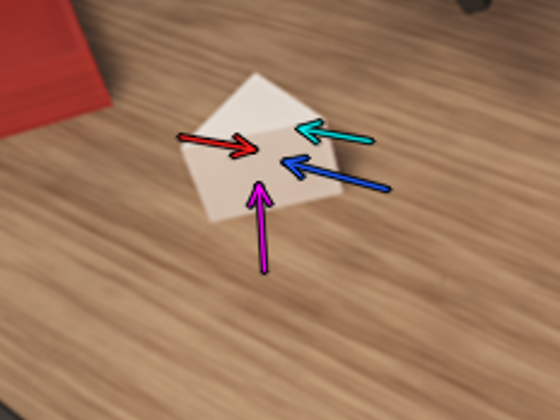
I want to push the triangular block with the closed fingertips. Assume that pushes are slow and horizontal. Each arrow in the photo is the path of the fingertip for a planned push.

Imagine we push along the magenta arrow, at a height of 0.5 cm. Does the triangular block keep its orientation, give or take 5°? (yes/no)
no
